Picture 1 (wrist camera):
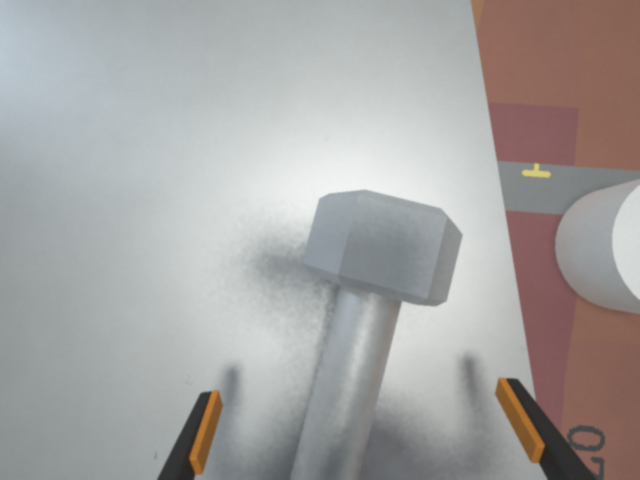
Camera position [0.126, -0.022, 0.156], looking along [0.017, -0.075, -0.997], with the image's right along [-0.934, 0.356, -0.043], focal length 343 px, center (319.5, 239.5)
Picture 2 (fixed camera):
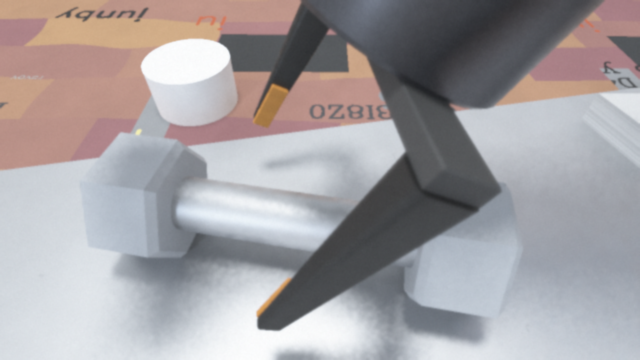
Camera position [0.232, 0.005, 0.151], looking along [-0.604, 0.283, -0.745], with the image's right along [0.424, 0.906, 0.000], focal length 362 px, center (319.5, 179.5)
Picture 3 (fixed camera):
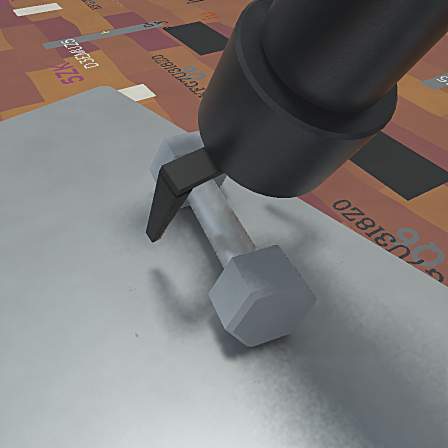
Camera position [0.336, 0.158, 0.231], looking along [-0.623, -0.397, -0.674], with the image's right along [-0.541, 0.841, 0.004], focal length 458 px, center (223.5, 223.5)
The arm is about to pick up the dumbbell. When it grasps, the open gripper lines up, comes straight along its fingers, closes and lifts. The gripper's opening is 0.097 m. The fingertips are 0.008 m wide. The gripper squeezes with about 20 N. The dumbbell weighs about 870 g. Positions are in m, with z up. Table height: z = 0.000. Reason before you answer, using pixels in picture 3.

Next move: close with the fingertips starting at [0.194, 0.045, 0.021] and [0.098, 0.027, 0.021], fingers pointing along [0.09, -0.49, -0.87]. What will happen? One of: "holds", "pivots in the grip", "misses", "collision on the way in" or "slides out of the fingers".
Open fingertips: [192, 280] and [247, 188]
Their height above the table: 0.021 m
Way in: clear.
The fingers overlap it by 0.020 m from their tips.
They meet a corner or a slope.
That's too steep for friction to hold.
Answer: slides out of the fingers
